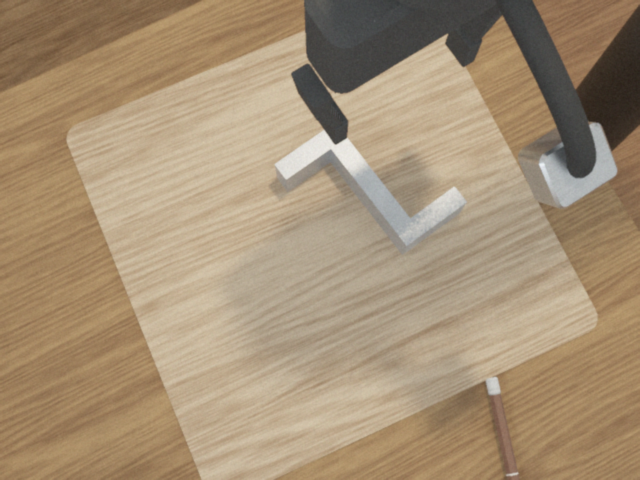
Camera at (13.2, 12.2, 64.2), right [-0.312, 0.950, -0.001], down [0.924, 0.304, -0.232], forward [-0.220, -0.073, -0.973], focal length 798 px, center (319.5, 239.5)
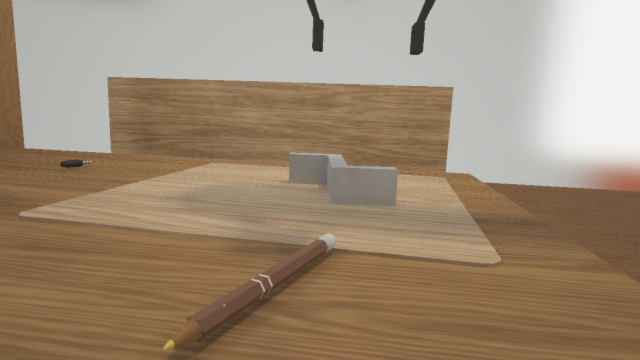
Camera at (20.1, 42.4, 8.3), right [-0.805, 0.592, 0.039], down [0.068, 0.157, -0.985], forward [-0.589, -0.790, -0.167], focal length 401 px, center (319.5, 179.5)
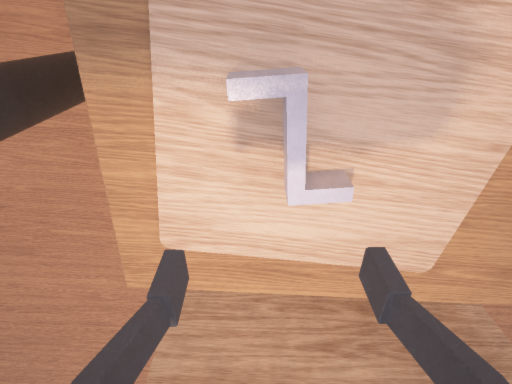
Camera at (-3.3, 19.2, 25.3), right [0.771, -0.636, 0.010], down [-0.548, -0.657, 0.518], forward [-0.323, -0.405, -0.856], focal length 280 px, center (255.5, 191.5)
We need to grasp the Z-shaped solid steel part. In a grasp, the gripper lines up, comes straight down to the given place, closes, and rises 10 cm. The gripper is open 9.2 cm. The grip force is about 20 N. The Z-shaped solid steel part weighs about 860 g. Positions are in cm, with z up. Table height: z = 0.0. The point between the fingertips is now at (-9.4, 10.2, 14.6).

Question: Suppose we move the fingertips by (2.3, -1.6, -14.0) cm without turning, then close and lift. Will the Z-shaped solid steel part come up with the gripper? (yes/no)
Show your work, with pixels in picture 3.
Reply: Open fingertips: (245, 153) and (342, 152)
Their height above the table: 0.6 cm
Way in: clear.
The fingers overlap it by 2.8 cm from their tips.
Width at the pads: 1.6 cm
Once gripped, the pads press on it head-on.
Weight: about 860 g
Center of mass: (294, 140), 1.7 cm horizontally from the middle of where it's gripped
The pads can hold that.
Answer: yes
